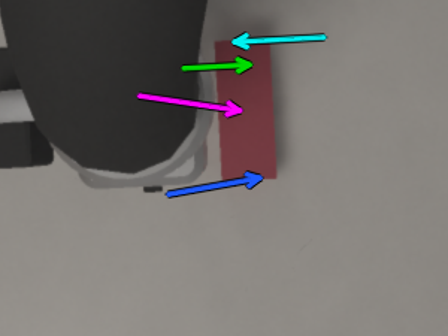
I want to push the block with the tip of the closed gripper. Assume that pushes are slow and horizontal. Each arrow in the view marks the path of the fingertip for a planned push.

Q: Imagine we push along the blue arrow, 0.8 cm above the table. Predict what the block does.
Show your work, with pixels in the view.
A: The push goes from [168, 194] to [259, 178].
In the view, it goes mostly right.
The center of mass is at [245, 110].
The push's line passes below the center of mass.
Pushing right, below the center of mass, turns it counterclockwise.
Answer: It slides, and turns counterclockwise by about 25° (seen from above).
